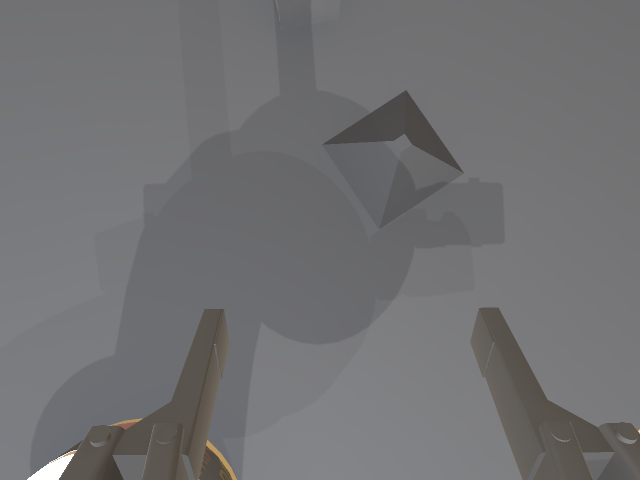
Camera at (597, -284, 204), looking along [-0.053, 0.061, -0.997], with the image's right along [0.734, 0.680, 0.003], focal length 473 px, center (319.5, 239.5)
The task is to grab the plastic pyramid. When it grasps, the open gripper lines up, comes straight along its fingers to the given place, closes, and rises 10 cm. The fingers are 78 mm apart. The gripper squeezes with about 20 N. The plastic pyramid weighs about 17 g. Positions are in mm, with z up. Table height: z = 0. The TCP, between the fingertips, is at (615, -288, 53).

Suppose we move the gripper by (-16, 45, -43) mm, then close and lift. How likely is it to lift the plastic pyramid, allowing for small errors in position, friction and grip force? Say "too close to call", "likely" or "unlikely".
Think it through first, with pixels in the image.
Open fingertips: (293, 207) and (482, 206)
Their height above the table: 11 mm
Way in: clear.
Between the pads: nothing. They close 2 mm short of it.
Answer: unlikely

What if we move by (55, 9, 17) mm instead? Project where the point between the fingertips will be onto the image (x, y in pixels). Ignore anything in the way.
(526, 445)
